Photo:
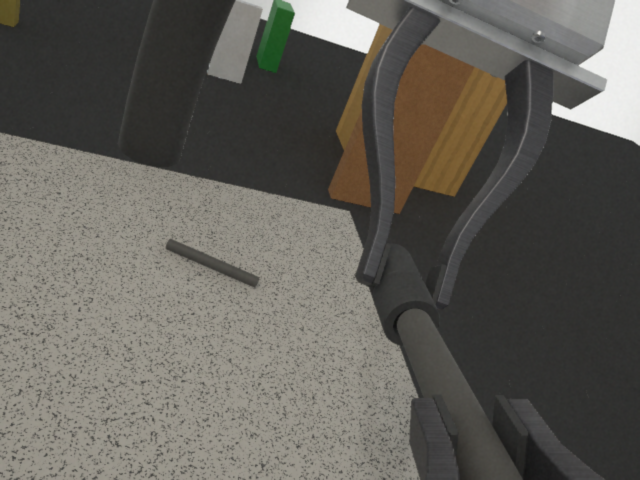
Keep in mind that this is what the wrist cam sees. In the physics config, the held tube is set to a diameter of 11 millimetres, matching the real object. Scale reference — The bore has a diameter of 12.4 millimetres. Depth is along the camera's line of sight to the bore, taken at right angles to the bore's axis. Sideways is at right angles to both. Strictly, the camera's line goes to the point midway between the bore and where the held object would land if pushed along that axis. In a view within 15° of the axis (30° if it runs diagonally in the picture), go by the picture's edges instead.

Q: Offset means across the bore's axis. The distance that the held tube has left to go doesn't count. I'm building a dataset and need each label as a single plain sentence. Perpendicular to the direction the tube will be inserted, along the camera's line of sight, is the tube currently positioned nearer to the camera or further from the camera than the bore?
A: It is positioned nearer to the camera.
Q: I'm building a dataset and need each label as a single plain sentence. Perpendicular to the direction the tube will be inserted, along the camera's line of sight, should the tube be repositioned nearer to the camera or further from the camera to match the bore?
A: It should be repositioned further from the camera.
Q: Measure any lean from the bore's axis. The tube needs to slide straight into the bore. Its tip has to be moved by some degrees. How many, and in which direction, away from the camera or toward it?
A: 17 degrees, toward the camera.
